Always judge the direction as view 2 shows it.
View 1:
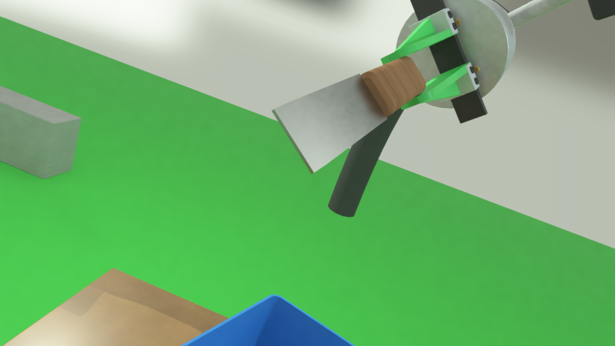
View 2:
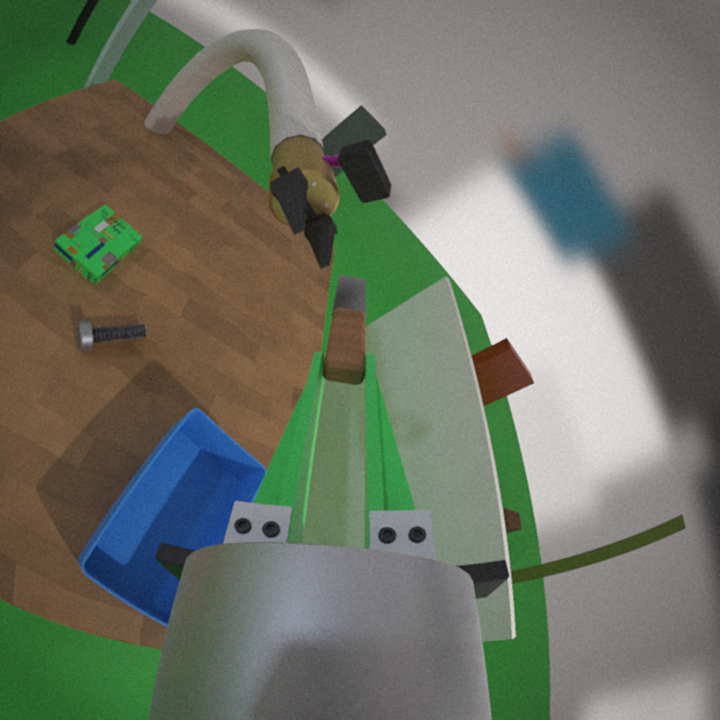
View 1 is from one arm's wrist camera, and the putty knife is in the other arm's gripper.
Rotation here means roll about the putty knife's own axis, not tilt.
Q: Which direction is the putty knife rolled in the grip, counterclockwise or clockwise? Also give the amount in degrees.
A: clockwise, 9°
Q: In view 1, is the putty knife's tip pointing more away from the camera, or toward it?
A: toward
